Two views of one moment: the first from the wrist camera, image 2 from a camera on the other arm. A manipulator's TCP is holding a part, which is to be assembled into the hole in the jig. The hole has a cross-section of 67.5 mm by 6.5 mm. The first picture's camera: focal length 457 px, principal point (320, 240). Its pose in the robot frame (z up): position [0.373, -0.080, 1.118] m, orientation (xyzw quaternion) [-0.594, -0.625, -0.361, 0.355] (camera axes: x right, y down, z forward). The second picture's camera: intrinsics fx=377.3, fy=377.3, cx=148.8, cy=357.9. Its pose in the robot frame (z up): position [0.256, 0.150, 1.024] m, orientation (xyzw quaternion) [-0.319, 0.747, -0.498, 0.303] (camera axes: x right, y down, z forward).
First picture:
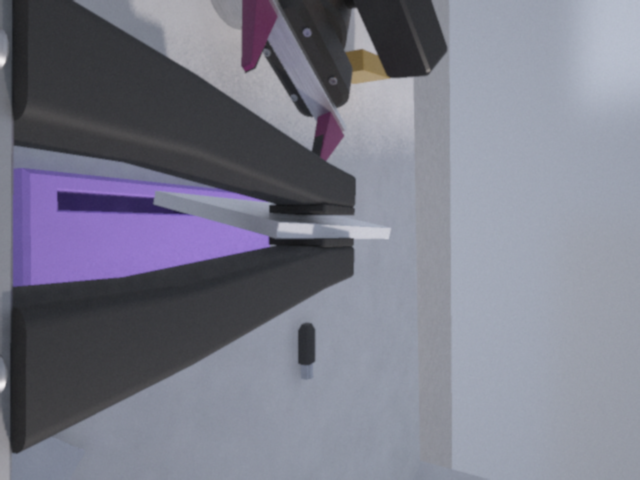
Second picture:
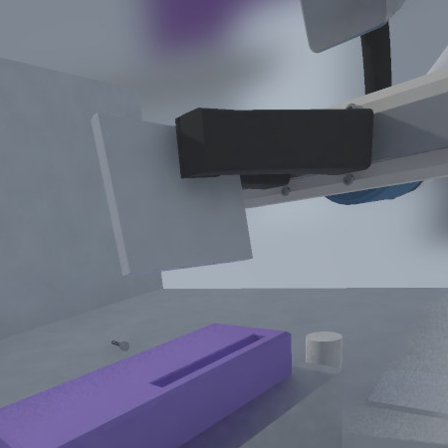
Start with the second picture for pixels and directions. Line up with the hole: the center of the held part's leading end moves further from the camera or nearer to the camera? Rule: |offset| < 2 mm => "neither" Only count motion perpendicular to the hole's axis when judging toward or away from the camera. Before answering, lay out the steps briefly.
The second picture: leading end at (196, 266), hole at (215, 356)
The first picture: leading end at (230, 204), hole at (143, 204)
Let g be the gap along the axis, d the offset away from the second picture's camera, and s the offset to the right in the second picture
s ≈ -4.3 mm
In the second picture it looks 34.1 mm out along the axis: 0.94 g + 0.33 d = 34.1
In the first picture it looks 29.4 mm out along the axis: 0.64 g - 0.6 d - 0.48 s = 29.4
Solving: g = 38.0 mm, d = -5.0 mm
Answer: further

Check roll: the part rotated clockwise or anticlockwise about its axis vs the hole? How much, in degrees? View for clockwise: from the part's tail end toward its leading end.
1° clockwise

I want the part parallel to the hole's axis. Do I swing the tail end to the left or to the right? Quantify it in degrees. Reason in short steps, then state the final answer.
Leading end at (196, 266)
30 mm back along its center line: (181, 183)
If it were straight, that would be at (188, 178)
The difference has a component of 7.5 px to the left
At about 2.84 px/mm, that's 7.5 / 2.84 = 2.6 mm
Its tail end leans asin(2.6 / 30) = 5° that way, so its leading end points to the right
Answer: 5° right

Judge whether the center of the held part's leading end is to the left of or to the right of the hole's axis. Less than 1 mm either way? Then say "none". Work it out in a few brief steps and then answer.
Leading end at (196, 266), hole at (215, 356)
Gap along the axis ≈ 38.0 mm
Pushed straight in, it lands at (205, 361)
Its miss has a component of 10.6 px to the left
Scale that way ≈ 2.46 px/mm
Offset = 10.6 / 2.46 = 4.3 mm
Answer: left

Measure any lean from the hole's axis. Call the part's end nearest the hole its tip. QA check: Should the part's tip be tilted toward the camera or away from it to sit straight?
The tip should be tilted 10° away from the camera.

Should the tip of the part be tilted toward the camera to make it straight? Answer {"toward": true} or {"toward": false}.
{"toward": false}
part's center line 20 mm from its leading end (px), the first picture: (272, 214)
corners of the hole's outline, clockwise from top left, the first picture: (58, 190), (205, 200), (205, 215), (58, 210)
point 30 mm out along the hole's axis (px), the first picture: (201, 203)
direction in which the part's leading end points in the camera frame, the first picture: [-0.82, -0.22, 0.54]
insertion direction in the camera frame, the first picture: [-0.87, -0.03, 0.49]
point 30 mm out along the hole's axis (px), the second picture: (209, 284)
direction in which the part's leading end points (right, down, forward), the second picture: [0.20, 0.97, 0.13]
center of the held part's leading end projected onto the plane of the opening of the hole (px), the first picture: (157, 205)

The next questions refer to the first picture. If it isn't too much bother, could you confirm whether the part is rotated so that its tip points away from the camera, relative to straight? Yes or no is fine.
Yes

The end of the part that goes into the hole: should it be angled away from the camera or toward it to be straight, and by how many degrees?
Toward the camera, 5°
